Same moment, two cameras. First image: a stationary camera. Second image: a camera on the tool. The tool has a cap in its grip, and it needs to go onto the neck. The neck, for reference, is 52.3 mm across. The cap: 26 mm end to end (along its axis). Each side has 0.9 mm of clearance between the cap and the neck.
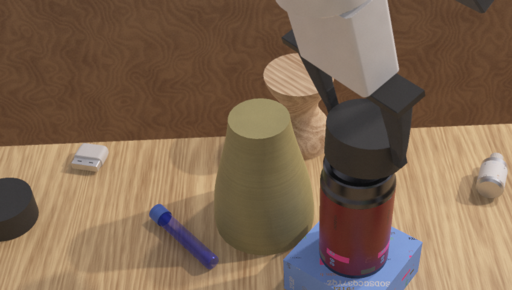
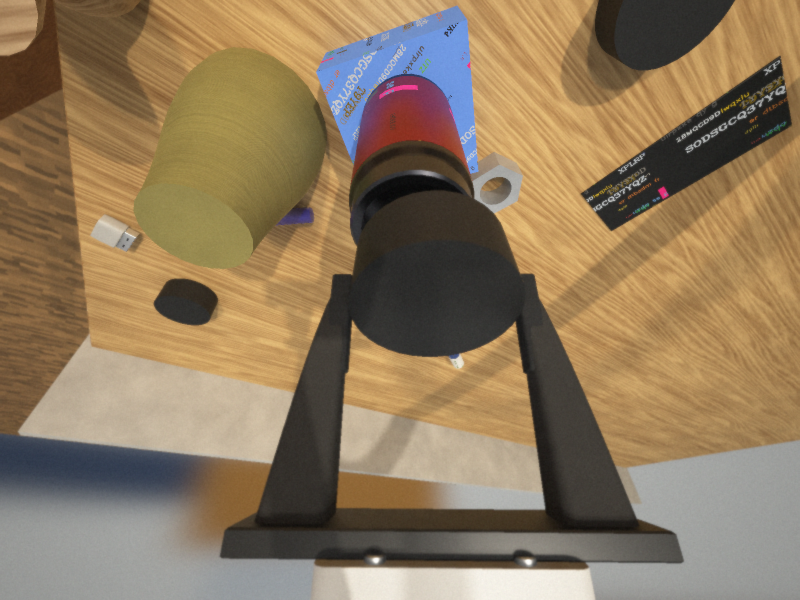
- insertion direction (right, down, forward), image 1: [0.05, 0.74, 0.67]
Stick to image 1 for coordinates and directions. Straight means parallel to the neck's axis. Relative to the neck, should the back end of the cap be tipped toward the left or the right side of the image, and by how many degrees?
Toward the left side, 2 degrees
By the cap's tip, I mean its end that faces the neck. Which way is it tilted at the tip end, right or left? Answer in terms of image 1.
left
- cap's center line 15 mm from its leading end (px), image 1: [366, 135]
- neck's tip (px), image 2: [412, 231]
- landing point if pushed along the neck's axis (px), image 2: [427, 233]
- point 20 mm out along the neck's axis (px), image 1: [360, 141]
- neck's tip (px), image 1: [359, 162]
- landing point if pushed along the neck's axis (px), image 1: [363, 167]
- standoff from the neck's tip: 15.1 mm
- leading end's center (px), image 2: [430, 259]
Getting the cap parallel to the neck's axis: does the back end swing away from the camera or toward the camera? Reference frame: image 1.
toward
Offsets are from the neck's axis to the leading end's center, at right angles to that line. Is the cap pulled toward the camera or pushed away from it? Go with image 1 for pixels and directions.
pulled
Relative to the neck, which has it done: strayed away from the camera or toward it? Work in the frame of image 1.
toward
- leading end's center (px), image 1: [364, 152]
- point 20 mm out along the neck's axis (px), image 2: [414, 265]
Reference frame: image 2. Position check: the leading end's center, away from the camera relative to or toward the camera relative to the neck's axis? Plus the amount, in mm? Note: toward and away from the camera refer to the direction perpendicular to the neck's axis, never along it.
away, 2.2 mm
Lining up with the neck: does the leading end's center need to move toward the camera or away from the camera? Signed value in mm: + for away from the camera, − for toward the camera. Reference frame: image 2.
-2.2
